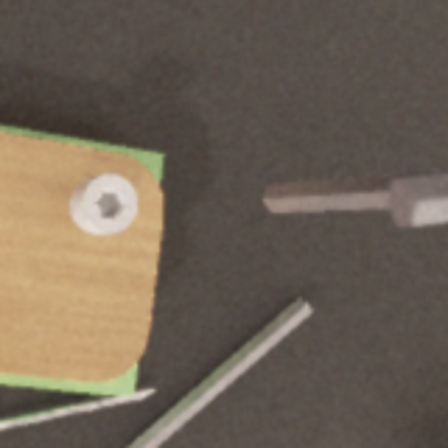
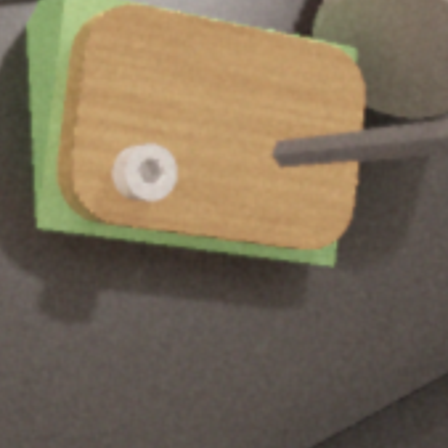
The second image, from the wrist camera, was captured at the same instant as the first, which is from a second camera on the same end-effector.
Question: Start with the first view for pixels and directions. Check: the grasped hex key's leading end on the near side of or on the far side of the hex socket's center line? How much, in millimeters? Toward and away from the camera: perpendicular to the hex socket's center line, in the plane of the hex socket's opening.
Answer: far side, 3.1 mm

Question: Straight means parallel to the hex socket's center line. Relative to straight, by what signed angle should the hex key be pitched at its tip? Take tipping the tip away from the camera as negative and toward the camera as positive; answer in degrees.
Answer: +2°

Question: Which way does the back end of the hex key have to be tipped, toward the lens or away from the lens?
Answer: Away from the lens

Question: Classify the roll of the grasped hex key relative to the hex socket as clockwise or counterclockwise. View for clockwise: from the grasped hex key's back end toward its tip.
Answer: counterclockwise

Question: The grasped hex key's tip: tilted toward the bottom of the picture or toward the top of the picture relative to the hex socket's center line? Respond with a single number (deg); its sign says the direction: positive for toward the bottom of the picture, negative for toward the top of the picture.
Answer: 0

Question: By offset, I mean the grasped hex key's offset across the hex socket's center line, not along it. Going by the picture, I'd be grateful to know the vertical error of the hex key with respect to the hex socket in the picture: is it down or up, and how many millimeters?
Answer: Down, 1.2 mm

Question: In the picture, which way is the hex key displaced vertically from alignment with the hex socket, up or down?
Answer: Down
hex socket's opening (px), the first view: (110,203)
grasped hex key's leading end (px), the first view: (276,197)
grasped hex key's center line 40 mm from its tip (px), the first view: (416,189)
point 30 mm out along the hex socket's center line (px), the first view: (172,198)
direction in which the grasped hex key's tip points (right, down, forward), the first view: [-0.33, -0.02, 0.94]
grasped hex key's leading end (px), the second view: (284,153)
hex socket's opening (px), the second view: (151,172)
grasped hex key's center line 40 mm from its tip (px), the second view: (434,138)
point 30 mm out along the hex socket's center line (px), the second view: (213,166)
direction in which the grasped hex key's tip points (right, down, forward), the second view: [-0.43, 0.02, 0.90]
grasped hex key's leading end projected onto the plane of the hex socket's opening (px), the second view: (137,167)
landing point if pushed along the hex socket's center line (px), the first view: (124,208)
